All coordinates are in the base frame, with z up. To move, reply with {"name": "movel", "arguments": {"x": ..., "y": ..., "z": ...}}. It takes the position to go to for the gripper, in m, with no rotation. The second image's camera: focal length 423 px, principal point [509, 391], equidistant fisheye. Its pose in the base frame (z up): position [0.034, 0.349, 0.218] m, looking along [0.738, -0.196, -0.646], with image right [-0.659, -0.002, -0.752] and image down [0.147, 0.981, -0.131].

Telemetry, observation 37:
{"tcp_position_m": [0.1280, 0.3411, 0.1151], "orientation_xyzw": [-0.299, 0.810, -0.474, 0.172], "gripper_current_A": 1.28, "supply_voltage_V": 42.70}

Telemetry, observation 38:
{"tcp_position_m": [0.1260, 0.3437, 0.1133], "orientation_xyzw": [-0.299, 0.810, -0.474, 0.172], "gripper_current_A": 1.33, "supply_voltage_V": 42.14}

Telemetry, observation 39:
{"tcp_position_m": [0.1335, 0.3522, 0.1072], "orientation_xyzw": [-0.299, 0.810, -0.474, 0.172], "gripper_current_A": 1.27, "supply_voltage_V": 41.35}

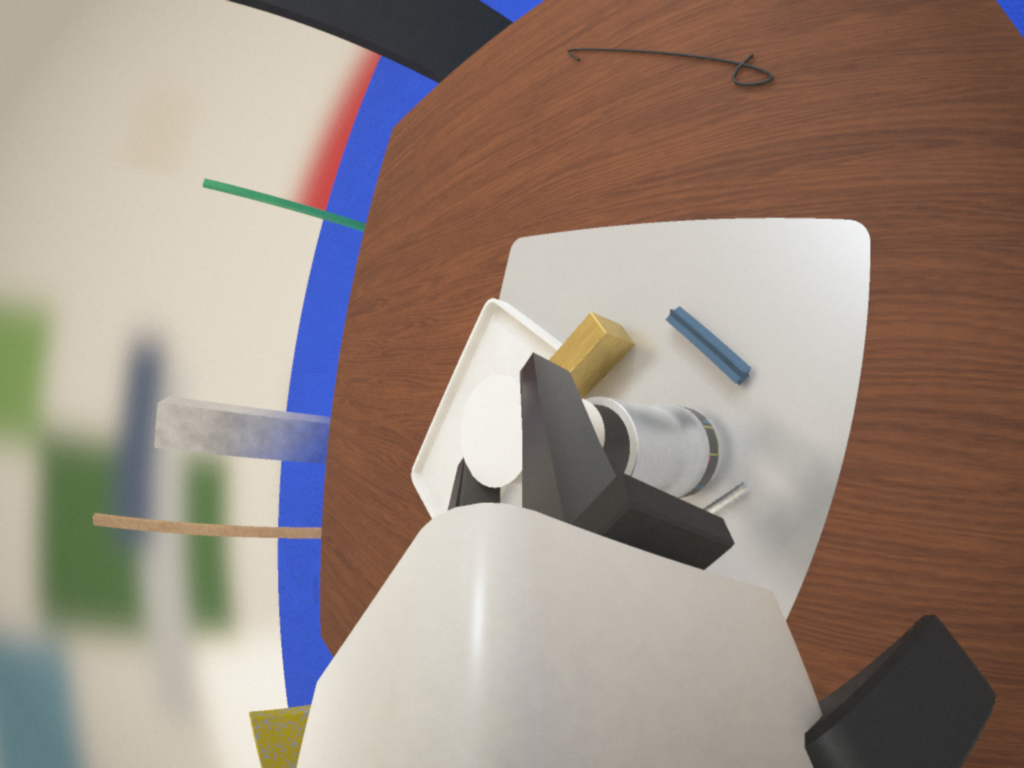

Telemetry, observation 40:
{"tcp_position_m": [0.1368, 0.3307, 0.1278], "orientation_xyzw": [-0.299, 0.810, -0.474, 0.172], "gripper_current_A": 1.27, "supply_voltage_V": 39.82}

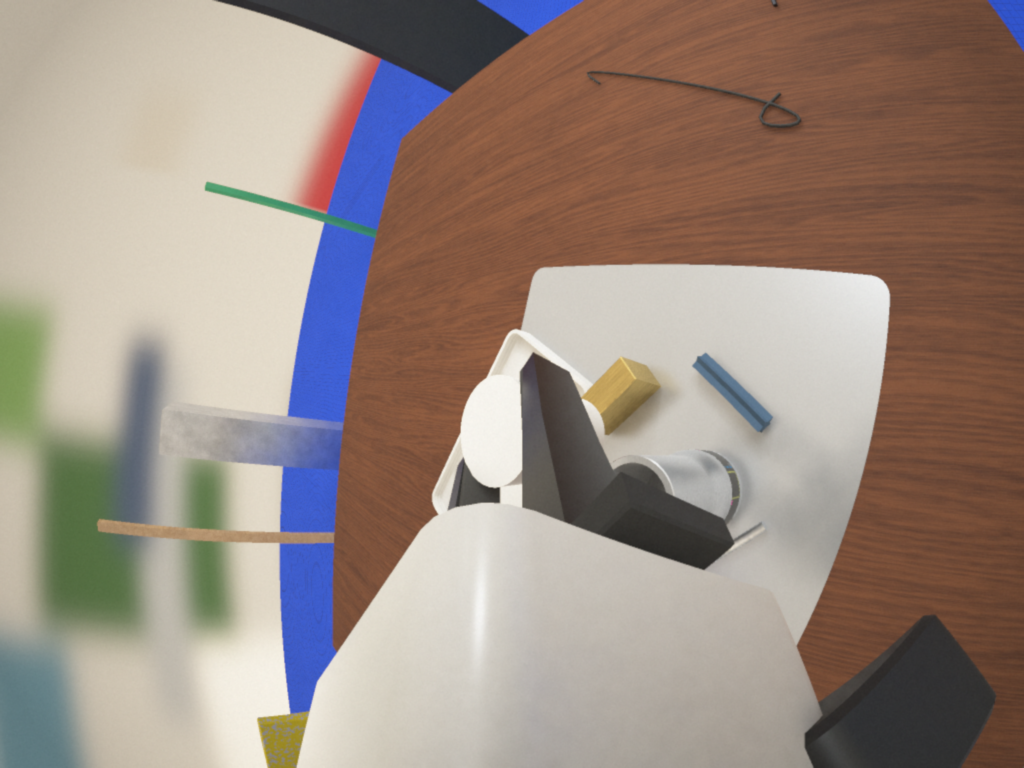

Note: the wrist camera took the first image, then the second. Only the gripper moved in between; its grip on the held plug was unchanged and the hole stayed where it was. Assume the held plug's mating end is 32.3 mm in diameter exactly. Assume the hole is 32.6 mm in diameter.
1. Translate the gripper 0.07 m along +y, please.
{"name": "movel", "arguments": {"x": 0.1368, "y": 0.4007, "z": 0.1278}}
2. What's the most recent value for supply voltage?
39.82 V
